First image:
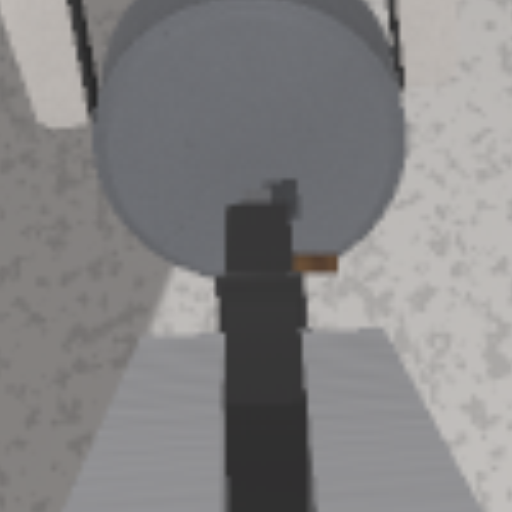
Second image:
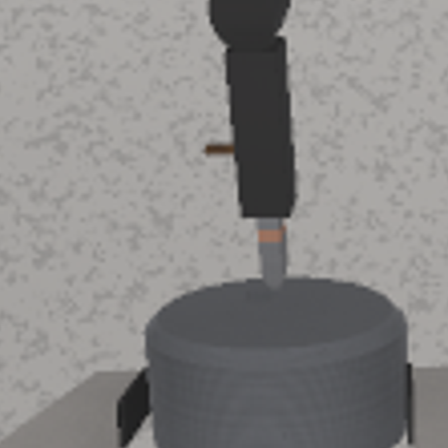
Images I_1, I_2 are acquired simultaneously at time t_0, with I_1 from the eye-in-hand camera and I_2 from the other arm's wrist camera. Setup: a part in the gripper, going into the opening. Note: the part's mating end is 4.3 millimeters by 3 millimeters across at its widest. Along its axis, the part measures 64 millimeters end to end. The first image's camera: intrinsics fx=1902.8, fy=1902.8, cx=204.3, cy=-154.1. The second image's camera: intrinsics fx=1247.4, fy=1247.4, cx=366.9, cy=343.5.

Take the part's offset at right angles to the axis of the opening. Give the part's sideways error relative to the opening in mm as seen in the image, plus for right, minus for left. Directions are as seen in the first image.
-2.8 mm
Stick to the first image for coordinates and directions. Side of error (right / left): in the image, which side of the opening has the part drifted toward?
Left
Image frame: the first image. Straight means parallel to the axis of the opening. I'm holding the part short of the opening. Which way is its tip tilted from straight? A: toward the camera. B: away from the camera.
B
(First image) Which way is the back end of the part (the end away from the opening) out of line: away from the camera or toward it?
Toward it
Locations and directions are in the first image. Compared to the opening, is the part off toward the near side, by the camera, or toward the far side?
Toward the near side, 1.1 mm.
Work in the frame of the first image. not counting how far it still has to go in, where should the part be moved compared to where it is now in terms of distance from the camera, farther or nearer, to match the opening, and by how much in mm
farther, 1.1 mm
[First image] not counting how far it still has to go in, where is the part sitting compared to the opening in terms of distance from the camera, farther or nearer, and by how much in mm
nearer, 1.1 mm
